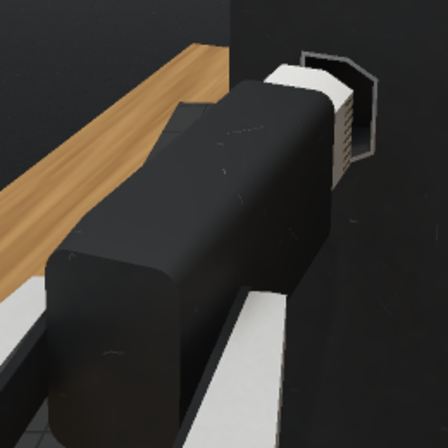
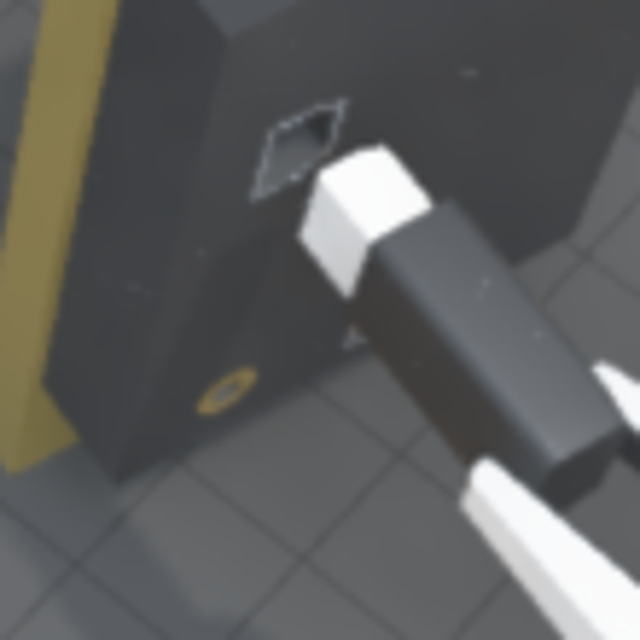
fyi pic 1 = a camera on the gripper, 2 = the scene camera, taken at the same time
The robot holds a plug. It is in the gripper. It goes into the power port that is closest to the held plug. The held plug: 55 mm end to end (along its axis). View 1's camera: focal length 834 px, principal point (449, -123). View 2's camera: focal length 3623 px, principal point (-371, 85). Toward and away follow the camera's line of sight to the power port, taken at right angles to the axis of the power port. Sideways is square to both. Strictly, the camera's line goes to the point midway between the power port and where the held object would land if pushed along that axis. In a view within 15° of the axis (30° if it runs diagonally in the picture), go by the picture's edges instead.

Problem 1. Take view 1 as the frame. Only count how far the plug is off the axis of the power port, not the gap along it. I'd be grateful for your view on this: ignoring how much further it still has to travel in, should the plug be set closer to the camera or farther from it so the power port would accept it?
farther
